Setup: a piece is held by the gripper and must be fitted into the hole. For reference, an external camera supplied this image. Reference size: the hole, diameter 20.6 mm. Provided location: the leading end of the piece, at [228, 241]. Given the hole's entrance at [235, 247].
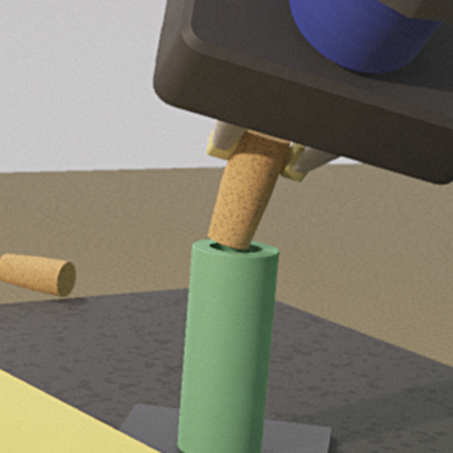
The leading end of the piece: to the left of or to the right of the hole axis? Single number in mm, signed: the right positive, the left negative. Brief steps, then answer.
Tip at [228, 241], hole at [235, 247]
Gap along the axis ≈ 2.0 mm
Pushed straight in, it lands at [227, 246]
Its miss has a component of 8.2 px to the left
Scale that way ≈ 2.63 px/mm
Offset = 8.2 / 2.63 = 3.1 mm
So: -3.1

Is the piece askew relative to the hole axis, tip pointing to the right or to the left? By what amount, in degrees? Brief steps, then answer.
Tip at [228, 241]
30 mm back along its center line: [253, 167]
If it were straight, that would be at [234, 163]
The difference has a component of 19.2 px to the right
At about 2.67 px/mm, that's 19.2 / 2.67 = 7.2 mm
Its upper end leans asin(7.2 / 30) = 14° that way, so its tip points to the left
So: 14° left
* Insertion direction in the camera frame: [-0.05, 0.97, 0.25]
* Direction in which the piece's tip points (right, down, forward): [-0.29, 0.92, 0.27]
